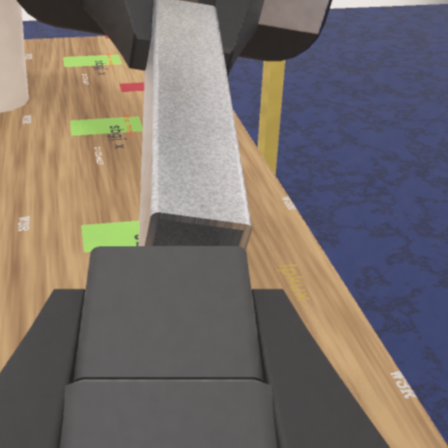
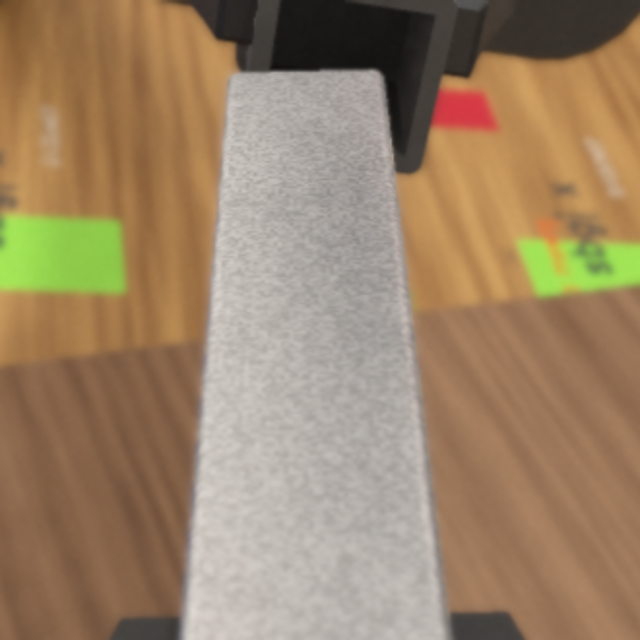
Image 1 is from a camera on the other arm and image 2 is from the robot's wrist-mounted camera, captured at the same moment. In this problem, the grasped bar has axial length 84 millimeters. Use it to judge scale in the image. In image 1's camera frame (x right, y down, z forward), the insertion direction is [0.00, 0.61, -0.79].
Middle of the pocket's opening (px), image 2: (345, 76)
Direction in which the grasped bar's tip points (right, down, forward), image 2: [0.00, -0.61, 0.79]

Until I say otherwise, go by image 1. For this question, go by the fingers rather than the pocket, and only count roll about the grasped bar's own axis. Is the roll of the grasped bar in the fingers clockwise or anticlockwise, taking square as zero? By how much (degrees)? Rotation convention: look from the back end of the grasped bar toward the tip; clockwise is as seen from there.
0°
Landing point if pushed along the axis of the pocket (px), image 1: (195, 316)
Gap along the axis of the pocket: 12.3 mm

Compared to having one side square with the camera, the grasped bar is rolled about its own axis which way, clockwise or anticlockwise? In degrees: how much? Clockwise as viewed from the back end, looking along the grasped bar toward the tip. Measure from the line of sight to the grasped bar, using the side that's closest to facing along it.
14° anticlockwise
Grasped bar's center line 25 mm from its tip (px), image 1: (187, 165)
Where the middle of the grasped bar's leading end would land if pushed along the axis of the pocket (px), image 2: (306, 93)
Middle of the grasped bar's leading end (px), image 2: (306, 144)
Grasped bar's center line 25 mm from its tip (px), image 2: (308, 273)
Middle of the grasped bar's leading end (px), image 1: (192, 257)
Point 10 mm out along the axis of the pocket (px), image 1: (168, 254)

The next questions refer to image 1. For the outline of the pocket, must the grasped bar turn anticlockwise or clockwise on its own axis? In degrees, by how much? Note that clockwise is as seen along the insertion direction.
10° clockwise

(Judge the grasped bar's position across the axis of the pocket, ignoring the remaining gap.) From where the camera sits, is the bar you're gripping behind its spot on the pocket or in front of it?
Behind

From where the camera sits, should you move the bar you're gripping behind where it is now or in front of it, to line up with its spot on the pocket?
In front
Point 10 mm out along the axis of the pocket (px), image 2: (347, 117)

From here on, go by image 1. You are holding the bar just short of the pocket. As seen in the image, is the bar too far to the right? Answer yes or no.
Yes

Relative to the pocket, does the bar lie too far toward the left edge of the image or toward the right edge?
It lies too far toward the right edge.

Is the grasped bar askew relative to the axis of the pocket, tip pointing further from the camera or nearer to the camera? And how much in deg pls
0°
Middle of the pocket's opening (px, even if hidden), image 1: (168, 303)
